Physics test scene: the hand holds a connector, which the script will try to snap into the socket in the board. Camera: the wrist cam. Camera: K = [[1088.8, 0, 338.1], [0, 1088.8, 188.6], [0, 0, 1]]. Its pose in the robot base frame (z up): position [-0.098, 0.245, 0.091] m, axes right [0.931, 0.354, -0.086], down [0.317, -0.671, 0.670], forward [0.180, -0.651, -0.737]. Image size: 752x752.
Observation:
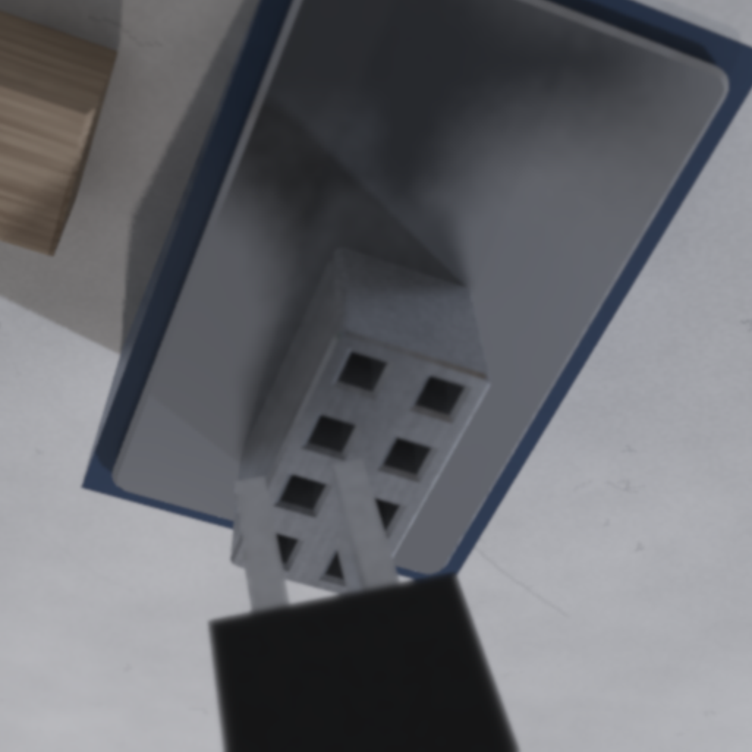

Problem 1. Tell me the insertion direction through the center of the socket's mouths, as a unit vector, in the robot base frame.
[0.00, -0.27, -0.96]
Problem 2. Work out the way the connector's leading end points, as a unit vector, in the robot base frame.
[-0.20, -0.26, -0.94]
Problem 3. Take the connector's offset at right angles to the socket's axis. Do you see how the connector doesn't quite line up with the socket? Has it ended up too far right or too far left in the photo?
It's ended up too far left.
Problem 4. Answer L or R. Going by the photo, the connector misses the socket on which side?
L
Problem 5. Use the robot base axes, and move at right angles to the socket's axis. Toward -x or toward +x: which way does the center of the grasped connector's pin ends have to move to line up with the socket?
+x
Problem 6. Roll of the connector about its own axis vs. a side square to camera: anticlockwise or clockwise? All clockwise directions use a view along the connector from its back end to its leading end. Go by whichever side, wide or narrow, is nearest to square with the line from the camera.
Clockwise
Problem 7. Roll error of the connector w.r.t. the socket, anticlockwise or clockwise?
Anticlockwise
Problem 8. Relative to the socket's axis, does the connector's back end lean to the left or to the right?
Right
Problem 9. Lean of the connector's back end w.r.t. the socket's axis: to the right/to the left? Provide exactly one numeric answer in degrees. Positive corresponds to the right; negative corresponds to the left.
11
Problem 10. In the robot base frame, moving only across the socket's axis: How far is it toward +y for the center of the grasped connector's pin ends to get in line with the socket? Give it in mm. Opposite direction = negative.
-0.2
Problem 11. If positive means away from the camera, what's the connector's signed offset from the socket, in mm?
-2.0 mm
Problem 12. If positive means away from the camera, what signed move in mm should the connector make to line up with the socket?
+2.0 mm
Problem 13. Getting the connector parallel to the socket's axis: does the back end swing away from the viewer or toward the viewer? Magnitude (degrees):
5° toward
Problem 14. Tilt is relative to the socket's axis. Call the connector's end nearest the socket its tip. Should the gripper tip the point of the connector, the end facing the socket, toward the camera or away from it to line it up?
Away from it
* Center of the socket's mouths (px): (354, 477)
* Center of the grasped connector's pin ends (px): (306, 577)
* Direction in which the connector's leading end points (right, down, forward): [-0.20, -0.52, 0.83]
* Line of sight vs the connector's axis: 52°
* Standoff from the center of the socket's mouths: 14.5 mm
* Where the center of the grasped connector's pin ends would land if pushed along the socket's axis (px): (308, 463)
